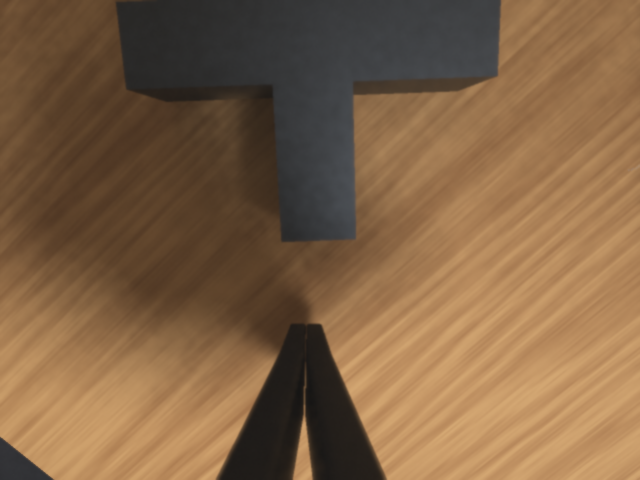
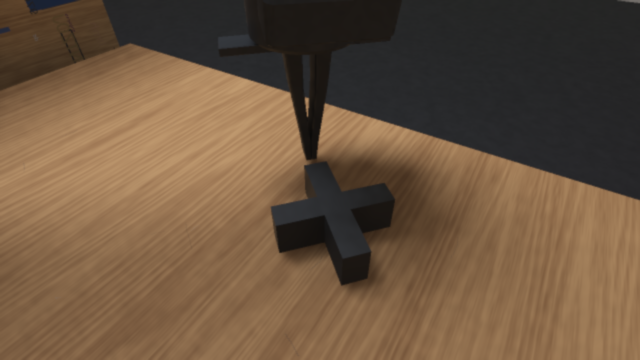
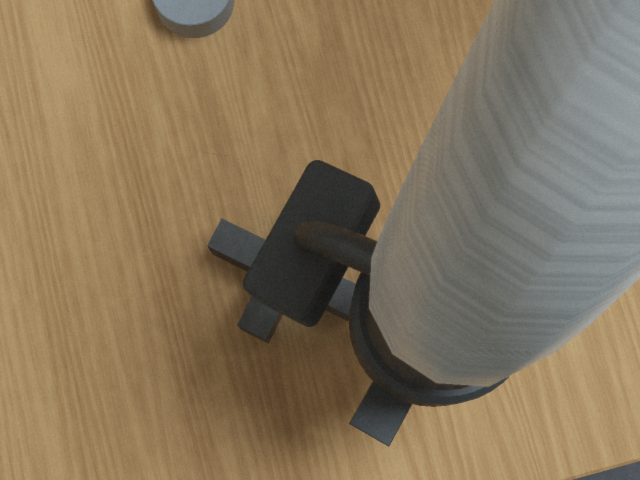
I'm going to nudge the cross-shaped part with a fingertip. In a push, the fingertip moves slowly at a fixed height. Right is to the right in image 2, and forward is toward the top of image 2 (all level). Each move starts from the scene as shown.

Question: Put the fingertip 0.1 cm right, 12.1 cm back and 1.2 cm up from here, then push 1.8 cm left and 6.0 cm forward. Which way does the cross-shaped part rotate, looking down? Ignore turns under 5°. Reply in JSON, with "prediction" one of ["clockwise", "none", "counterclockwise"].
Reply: {"prediction": "clockwise"}

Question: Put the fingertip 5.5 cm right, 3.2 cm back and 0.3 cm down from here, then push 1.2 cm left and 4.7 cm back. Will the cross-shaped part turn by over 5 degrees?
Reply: Yes.

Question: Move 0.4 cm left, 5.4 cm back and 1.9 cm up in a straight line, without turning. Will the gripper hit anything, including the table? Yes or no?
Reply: Yes

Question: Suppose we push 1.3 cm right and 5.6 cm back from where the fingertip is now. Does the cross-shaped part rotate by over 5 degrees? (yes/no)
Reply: no

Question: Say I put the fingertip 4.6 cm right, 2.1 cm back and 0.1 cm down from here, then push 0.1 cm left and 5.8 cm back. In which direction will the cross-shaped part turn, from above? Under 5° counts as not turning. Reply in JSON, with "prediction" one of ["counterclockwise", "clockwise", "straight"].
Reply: {"prediction": "clockwise"}

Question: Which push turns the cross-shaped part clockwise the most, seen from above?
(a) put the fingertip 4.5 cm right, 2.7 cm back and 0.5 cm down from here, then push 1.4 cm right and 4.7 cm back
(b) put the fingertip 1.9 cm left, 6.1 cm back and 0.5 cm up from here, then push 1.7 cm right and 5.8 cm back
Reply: (a)

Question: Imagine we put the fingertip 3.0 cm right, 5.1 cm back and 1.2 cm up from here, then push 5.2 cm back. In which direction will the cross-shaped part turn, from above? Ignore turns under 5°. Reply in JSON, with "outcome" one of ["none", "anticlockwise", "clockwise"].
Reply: {"outcome": "clockwise"}

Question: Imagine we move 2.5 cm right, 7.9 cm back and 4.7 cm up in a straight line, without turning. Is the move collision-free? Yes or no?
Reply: No

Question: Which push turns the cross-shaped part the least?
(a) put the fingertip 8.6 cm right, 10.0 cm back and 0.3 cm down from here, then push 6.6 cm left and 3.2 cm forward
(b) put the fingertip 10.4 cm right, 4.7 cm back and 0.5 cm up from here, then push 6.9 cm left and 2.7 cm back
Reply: (b)
